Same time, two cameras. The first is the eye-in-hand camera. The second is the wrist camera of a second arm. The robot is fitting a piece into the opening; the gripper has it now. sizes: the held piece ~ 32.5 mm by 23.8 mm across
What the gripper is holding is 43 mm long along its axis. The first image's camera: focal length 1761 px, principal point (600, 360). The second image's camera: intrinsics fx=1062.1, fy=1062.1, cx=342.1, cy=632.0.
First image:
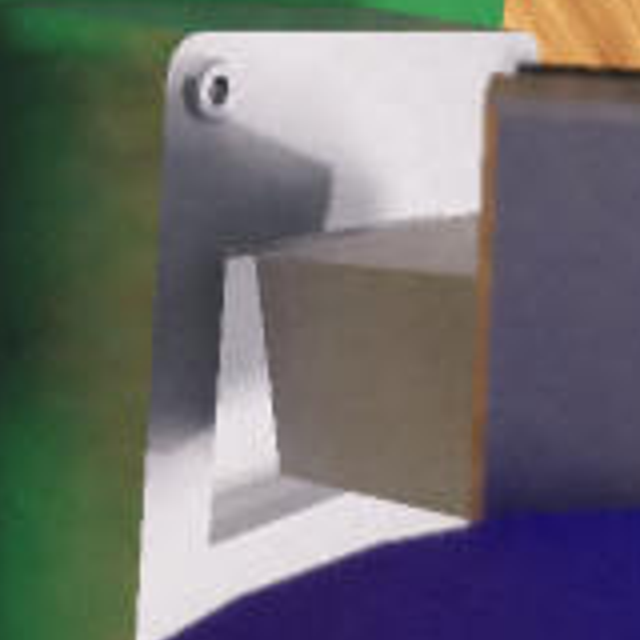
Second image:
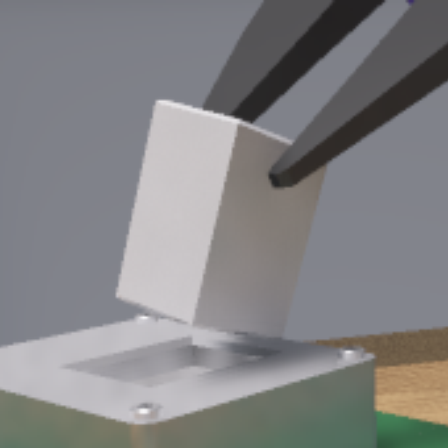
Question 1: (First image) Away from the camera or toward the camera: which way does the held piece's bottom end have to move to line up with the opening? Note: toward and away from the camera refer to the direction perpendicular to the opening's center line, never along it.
away

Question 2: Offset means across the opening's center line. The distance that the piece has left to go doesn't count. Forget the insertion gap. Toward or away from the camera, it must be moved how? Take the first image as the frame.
Away from the camera

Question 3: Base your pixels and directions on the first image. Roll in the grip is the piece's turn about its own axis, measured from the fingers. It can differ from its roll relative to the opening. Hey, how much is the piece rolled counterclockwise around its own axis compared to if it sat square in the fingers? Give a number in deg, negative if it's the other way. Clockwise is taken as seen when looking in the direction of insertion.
1

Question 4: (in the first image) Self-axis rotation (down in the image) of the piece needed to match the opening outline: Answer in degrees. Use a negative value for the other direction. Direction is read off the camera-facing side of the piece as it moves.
-5

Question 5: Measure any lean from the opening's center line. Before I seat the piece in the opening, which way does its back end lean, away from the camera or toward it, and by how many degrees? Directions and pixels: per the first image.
Toward the camera, by 18 degrees.

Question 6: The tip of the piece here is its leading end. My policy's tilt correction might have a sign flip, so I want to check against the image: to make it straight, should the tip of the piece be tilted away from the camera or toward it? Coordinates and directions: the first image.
The tip should be tilted toward the camera.

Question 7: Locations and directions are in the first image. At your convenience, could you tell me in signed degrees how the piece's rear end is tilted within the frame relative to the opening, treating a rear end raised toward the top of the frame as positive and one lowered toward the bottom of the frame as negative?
+4°

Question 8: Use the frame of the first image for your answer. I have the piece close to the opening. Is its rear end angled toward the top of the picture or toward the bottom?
Top

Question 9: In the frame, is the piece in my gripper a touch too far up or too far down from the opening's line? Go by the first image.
up

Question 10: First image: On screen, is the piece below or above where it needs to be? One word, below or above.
above
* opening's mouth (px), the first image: (334, 368)
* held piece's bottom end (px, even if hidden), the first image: (381, 335)
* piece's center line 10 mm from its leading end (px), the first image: (440, 344)
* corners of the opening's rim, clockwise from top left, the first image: (237, 263), (434, 227), (413, 454), (219, 528)
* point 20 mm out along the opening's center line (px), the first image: (479, 406)
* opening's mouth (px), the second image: (172, 359)
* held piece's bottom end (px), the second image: (201, 320)
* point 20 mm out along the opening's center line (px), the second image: (164, 271)
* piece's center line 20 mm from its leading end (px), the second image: (221, 232)
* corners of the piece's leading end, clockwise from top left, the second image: (120, 300), (209, 314), (276, 340), (191, 327)
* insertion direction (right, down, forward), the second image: [0.02, 0.89, 0.46]
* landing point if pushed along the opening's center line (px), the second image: (204, 359)
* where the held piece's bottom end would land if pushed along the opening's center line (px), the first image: (316, 319)
